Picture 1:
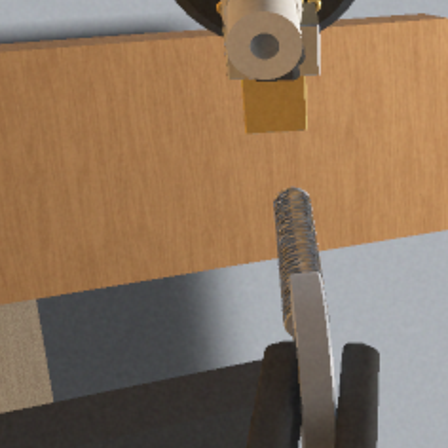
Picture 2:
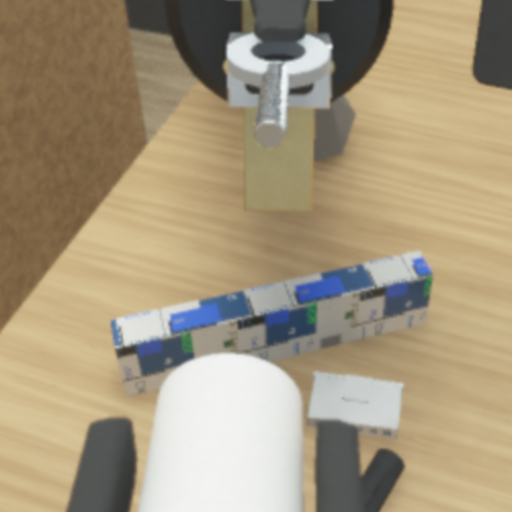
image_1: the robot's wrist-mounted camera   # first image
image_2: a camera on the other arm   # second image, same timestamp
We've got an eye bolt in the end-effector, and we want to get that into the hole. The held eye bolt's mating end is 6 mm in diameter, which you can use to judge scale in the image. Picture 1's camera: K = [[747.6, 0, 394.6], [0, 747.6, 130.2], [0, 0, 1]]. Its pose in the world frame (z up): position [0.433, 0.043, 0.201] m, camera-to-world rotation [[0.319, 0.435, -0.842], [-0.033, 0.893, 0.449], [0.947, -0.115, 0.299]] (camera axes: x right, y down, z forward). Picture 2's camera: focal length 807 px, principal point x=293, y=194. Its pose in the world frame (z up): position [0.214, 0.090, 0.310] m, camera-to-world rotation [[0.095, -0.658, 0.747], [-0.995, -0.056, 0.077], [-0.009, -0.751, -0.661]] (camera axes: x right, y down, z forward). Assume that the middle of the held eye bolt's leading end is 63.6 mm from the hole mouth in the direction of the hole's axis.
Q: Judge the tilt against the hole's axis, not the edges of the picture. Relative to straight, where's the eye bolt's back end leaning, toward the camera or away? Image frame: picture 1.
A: It's leaning toward the camera.
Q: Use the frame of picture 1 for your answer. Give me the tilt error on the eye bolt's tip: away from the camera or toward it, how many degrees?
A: Away from the camera, 2°
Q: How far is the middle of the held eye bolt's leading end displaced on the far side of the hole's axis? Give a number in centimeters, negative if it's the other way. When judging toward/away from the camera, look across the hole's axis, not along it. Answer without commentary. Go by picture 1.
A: -0.34
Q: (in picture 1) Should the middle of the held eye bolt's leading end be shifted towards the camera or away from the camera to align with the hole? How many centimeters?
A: away, 0.34 cm
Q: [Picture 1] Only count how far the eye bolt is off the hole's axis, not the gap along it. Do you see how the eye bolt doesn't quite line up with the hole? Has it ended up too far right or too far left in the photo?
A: It's ended up too far right.
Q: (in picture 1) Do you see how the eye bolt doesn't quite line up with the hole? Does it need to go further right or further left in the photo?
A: It needs to go further left.
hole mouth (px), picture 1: x=264, y=46
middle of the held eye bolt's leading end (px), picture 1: x=291, y=201
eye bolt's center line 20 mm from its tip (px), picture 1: x=302, y=286
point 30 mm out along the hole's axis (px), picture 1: x=269, y=112
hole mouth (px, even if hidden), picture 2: x=230, y=406
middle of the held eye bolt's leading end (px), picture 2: x=269, y=135
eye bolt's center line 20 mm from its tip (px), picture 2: x=275, y=87
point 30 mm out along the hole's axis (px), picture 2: x=242, y=255
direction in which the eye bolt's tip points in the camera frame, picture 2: [-0.03, 0.55, -0.83]
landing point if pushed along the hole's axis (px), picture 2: x=258, y=393
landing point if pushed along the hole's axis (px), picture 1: x=274, y=32
